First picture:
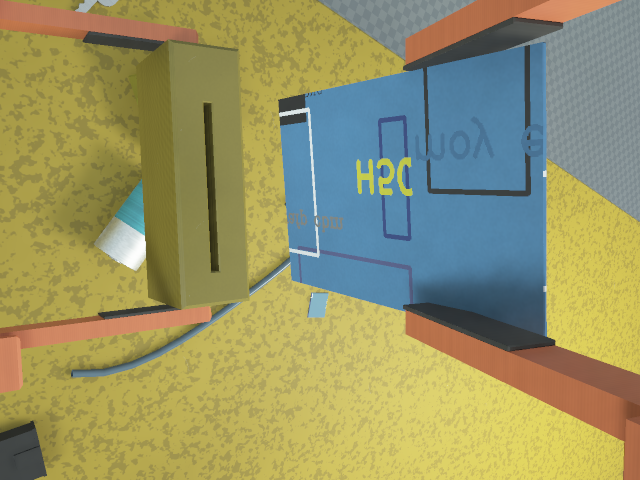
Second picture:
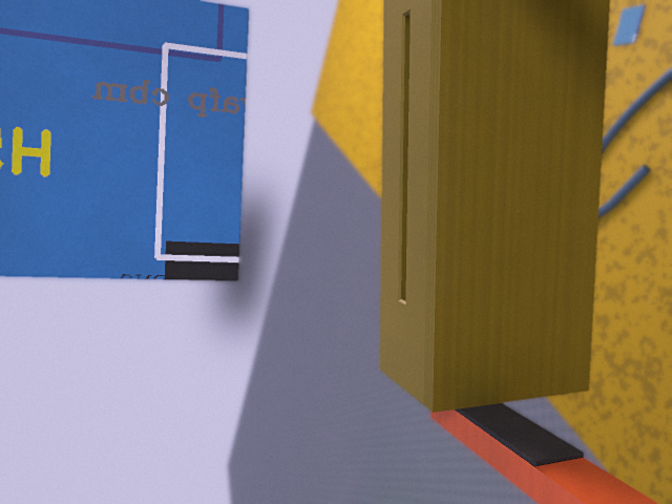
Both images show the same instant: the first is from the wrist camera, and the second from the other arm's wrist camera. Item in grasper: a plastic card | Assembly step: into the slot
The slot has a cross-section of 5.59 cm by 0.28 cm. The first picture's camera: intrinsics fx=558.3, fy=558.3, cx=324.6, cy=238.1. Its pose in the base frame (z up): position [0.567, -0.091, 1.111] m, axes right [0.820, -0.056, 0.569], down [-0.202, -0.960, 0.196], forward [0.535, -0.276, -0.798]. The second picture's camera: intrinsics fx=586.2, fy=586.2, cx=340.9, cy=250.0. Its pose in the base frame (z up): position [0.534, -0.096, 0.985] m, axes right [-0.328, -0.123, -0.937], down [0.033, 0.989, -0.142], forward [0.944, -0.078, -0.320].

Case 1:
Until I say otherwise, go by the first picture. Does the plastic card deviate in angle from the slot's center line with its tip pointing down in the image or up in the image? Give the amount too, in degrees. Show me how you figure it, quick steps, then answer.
Tip at (285, 192)
50 mm back along its center line: (402, 196)
If it were straight, that would be at (397, 181)
The difference has a component of 15.7 px down in the image
At about 4.43 px/mm, that's 15.7 / 4.43 = 3.5 mm
Its back end leans asin(3.5 / 50) = 4° that way, so its tip points up in the image
Final answer: Up, 4°
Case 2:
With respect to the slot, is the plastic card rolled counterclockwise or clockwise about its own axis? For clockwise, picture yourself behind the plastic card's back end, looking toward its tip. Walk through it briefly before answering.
Across its tip, its midline runs from (279, 104) to (292, 275)
Matched to the slot, that would run from (285, 104) to (286, 276)
So it's rolled about 5° counterclockwise
Final answer: Counterclockwise
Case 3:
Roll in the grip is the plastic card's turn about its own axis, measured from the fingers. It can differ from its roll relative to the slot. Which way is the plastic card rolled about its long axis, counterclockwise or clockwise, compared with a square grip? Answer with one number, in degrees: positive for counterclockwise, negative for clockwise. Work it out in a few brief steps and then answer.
Across its tip, its midline runs from (279, 104) to (292, 275)
Square in the fingers, that would run from (285, 104) to (286, 276)
So it's rolled about 5° counterclockwise
Final answer: 5
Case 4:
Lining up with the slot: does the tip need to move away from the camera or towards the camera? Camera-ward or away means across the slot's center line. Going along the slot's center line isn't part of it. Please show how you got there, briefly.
The first picture: tip at (285, 192), slot at (211, 187)
The second picture: tip at (243, 145), slot at (403, 161)
Let g be the gap along the axis, d the offset away from the first picture's camera, and s the offset downward in the first picture
s ≈ 4.1 mm
In the first picture it looks 21.3 mm out along the axis: 0.39 g + 0.92 d - 0.03 s = 21.3
In the second picture it looks 31.7 mm out along the axis: 0.91 g + 0.41 d + 0.05 s = 31.7
Solving: g = 29.8 mm, d = 10.6 mm
Final answer: Towards
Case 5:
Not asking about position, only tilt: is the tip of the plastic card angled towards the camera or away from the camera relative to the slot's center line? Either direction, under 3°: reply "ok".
ok
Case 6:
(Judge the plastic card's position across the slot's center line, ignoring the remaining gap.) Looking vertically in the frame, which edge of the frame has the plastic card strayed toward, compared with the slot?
The bottom edge
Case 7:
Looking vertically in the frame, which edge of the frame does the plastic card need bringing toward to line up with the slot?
The top edge
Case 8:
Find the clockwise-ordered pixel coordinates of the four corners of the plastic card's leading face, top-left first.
(278, 104), (280, 104), (293, 275), (290, 275)
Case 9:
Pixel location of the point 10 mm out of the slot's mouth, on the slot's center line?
(224, 185)
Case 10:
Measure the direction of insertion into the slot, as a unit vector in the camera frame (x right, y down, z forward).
[-0.56, -0.02, 0.83]
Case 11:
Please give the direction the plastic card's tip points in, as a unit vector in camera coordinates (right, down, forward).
[-0.59, -0.09, 0.81]
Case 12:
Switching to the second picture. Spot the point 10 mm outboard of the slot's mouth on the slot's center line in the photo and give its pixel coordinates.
(356, 160)
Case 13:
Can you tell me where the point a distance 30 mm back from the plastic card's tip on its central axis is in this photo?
(79, 131)
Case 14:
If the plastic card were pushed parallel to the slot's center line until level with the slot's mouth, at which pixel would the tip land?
(382, 148)
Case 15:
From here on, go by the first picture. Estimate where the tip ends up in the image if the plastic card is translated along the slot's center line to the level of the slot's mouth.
(242, 196)
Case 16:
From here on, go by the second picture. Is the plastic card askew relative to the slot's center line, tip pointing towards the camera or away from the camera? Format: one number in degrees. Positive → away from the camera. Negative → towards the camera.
-2
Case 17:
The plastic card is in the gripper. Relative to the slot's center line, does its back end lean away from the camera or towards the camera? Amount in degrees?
Away, 2°
